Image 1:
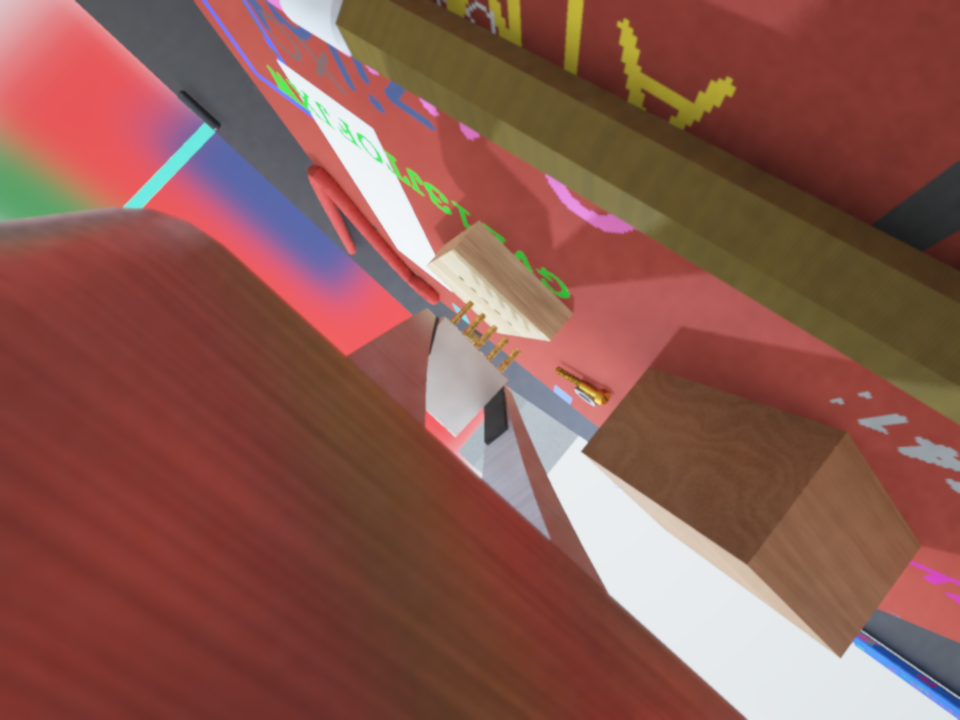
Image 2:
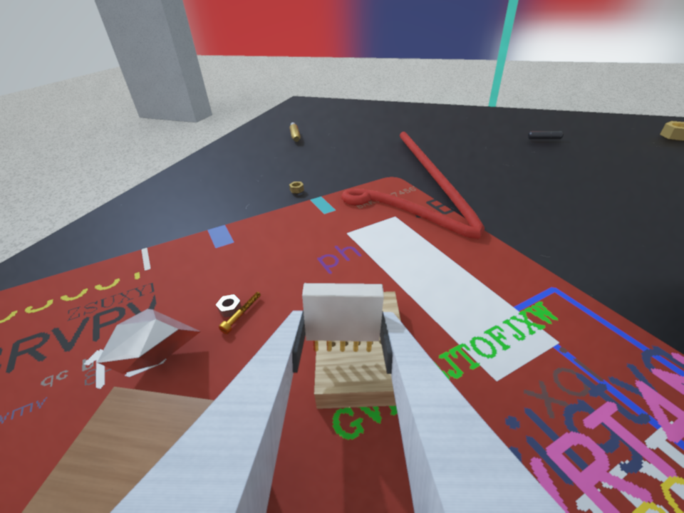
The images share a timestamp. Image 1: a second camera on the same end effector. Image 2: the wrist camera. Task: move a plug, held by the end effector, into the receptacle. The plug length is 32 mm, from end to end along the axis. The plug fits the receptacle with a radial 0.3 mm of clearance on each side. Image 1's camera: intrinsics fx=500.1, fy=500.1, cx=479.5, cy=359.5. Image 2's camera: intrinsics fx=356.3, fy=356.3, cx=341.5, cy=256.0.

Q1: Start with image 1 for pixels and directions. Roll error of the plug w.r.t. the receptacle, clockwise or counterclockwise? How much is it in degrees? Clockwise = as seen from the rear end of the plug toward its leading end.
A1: 2° clockwise

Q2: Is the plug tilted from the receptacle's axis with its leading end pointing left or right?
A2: right

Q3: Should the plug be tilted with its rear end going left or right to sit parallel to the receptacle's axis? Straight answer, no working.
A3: right

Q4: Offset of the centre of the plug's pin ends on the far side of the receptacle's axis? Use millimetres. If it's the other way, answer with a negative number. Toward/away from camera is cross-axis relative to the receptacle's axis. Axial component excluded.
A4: -5

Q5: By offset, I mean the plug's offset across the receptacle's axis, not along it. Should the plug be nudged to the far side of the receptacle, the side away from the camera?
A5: Yes

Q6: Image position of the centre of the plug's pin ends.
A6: (495, 326)

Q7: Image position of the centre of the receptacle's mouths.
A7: (485, 300)

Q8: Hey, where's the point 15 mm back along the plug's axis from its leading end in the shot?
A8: (461, 363)

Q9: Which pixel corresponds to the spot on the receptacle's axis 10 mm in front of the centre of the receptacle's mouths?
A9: (464, 325)

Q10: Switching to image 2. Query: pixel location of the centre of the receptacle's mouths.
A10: (357, 342)

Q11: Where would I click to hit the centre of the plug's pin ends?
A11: (342, 349)

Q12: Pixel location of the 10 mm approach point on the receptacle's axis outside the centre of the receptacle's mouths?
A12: (357, 326)

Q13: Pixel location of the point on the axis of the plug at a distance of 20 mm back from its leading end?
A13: (342, 313)

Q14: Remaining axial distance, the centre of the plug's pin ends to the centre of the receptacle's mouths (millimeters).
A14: 5 mm

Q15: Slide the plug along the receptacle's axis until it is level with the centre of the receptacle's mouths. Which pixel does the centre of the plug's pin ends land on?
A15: (342, 357)

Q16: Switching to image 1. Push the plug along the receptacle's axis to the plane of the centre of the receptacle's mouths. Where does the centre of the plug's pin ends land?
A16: (506, 314)

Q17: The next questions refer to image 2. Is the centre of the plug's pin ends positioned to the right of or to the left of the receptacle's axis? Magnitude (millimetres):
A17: 6 mm left

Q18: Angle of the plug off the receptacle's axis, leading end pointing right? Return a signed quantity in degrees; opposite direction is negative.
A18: -3

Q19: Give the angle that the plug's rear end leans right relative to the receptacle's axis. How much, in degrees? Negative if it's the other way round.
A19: 3
